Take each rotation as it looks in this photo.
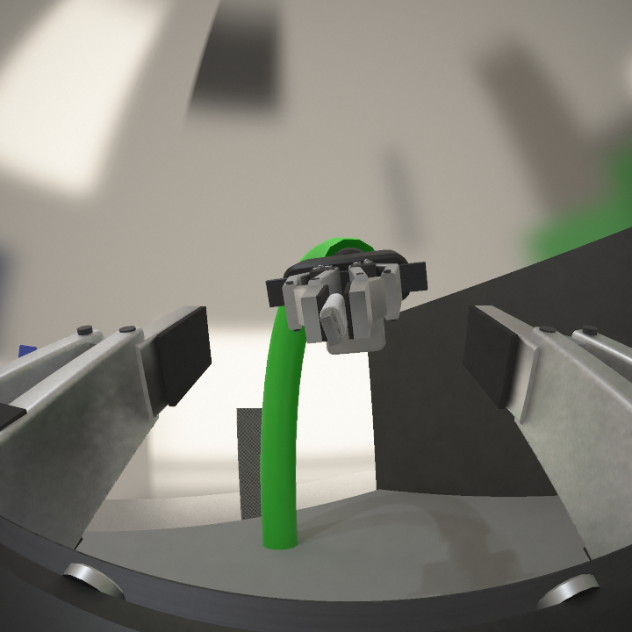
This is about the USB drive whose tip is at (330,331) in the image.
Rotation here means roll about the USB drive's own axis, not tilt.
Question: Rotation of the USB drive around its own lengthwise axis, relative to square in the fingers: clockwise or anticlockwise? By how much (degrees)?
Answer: 12° anticlockwise

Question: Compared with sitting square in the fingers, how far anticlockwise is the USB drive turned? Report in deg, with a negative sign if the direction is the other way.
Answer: 12
